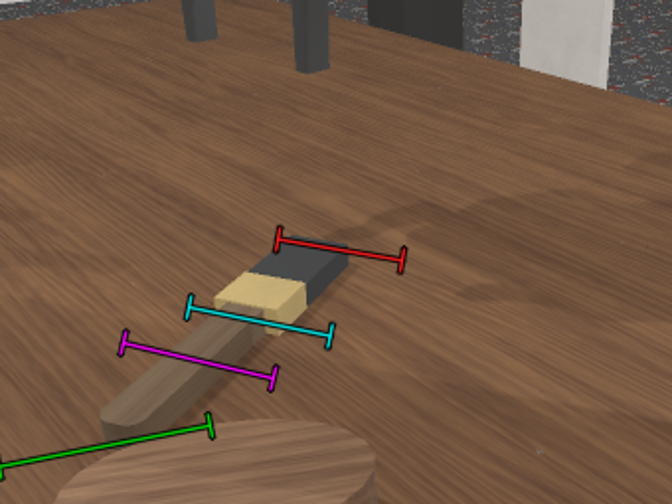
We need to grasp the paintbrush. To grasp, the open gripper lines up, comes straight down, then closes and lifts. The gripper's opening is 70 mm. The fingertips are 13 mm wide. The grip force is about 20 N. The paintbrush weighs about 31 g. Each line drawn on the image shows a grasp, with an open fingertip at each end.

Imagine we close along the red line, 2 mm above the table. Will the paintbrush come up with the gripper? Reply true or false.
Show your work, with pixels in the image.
Open fingertips: [278, 239] and [402, 260]
Way in: clear.
Between the pads: nothing. They close 4 mm to the side of it.
Answer: false
